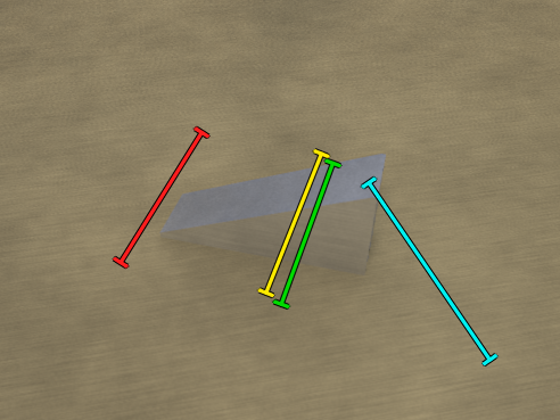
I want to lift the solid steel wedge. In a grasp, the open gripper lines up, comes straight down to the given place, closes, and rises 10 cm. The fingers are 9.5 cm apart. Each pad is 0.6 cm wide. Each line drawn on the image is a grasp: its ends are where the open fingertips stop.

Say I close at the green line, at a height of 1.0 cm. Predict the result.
It's held firmly, and lifts cleanly.
